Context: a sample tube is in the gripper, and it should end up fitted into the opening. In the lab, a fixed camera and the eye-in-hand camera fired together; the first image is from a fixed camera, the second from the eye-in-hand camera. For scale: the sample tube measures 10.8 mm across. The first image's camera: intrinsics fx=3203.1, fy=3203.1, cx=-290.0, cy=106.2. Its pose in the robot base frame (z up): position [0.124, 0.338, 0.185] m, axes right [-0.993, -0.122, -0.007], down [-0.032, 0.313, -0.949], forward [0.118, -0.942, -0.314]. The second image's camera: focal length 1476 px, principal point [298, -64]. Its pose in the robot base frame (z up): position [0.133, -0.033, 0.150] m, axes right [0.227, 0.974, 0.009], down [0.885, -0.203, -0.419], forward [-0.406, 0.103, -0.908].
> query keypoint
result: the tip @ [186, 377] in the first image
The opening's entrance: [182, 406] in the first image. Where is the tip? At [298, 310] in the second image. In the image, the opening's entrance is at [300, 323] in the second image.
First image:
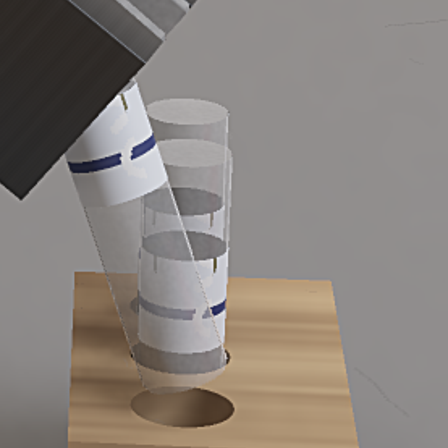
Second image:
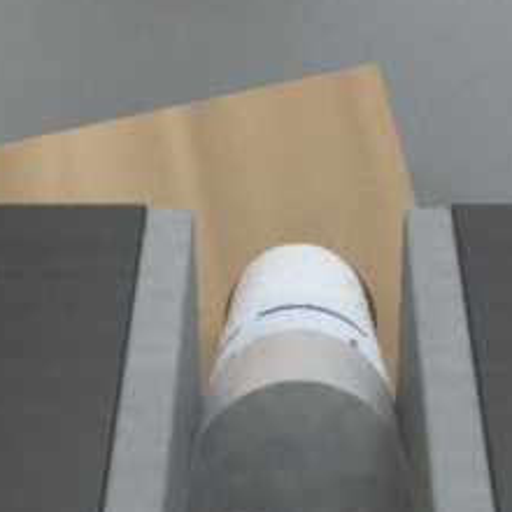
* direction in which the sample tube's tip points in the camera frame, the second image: [0.00, 0.08, 1.00]
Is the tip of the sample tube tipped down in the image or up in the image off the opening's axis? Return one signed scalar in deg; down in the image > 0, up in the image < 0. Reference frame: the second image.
-20
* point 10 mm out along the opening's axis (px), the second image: [301, 299]
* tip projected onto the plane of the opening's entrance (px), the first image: [185, 406]
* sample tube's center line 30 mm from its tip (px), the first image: [110, 150]
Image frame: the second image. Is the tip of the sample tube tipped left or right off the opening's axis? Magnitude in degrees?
0°
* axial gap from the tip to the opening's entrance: 4 mm
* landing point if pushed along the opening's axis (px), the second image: [298, 319]
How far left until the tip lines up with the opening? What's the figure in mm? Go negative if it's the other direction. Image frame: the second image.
0
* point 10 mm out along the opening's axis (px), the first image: [185, 330]
